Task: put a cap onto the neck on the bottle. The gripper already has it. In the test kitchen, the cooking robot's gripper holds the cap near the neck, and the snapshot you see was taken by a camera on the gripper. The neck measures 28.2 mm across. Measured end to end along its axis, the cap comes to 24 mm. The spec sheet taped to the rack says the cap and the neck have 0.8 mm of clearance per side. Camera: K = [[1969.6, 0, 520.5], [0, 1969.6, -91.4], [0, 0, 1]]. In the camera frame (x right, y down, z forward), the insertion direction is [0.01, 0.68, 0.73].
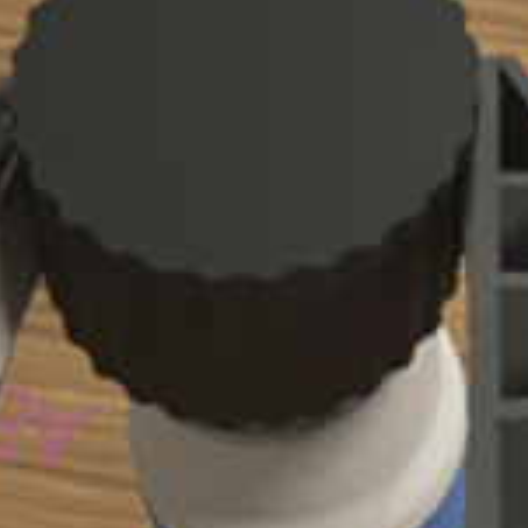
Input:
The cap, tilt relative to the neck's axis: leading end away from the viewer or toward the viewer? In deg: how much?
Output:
Away, 4°

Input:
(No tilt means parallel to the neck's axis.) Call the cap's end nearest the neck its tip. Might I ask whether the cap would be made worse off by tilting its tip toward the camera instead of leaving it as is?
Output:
No
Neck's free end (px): [277, 298]
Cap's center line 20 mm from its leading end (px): [248, 99]
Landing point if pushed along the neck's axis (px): [270, 307]
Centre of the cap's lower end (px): [256, 234]
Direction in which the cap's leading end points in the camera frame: [-0.07, 0.64, 0.76]

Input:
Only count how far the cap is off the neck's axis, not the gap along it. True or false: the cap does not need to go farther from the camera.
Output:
False

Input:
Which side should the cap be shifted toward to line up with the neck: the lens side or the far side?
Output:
the far side

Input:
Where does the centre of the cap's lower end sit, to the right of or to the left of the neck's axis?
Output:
Left

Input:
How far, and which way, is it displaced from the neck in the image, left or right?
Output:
0.7 mm left
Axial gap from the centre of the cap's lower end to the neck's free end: 11.5 mm

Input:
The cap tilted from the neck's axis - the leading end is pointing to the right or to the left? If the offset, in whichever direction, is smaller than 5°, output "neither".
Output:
neither
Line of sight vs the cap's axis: 31°
